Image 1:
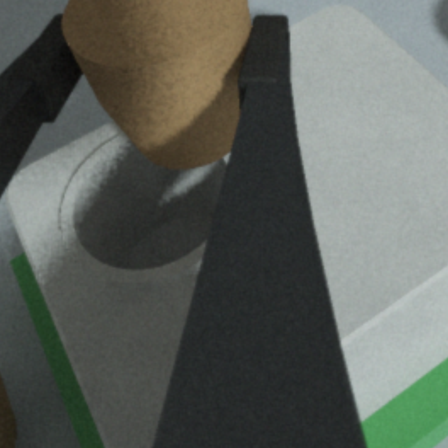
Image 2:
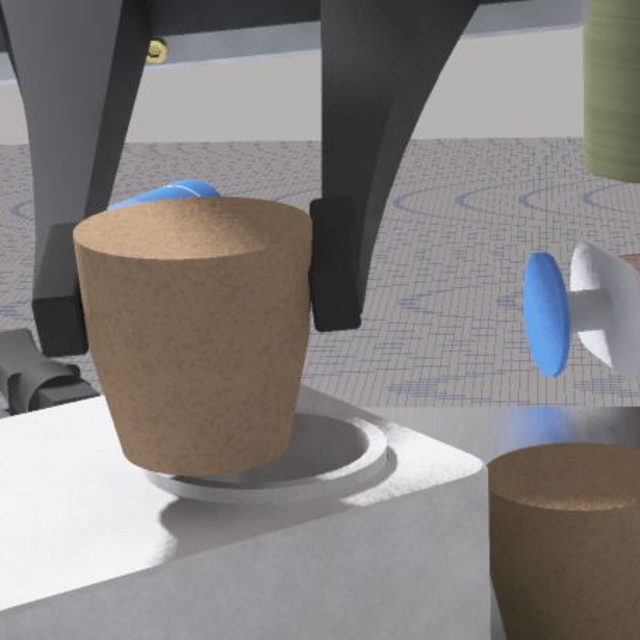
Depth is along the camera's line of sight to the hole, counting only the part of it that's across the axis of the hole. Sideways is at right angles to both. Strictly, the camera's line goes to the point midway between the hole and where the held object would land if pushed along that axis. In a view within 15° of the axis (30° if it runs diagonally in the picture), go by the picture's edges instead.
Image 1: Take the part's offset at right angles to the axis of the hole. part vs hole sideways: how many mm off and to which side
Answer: 11.5 mm, right
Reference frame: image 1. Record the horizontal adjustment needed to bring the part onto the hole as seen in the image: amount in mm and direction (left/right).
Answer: 11.5 mm left
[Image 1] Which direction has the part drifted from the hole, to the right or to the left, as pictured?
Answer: It has drifted to the right.
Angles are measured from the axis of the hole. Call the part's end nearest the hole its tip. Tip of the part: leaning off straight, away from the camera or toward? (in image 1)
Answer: Toward
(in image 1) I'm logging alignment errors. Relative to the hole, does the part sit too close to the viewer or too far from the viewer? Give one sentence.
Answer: It sits too far from the viewer.
